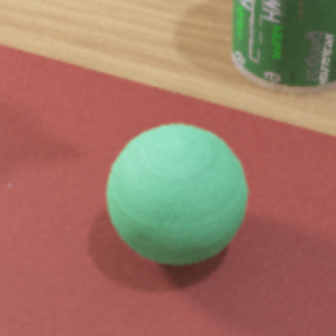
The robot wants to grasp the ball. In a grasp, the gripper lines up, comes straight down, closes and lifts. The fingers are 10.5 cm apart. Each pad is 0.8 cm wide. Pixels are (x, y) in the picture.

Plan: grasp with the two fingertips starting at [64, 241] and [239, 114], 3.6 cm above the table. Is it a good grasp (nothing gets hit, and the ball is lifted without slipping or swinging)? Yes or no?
Yes
